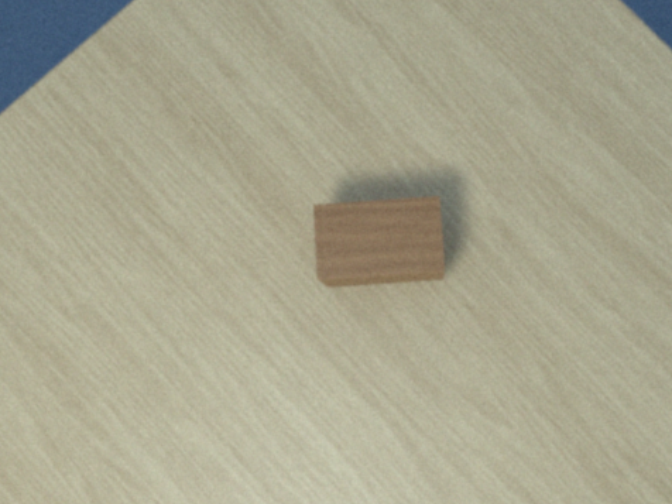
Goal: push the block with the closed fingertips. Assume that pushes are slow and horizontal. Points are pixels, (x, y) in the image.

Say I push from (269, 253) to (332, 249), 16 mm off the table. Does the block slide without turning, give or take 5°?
Yes.
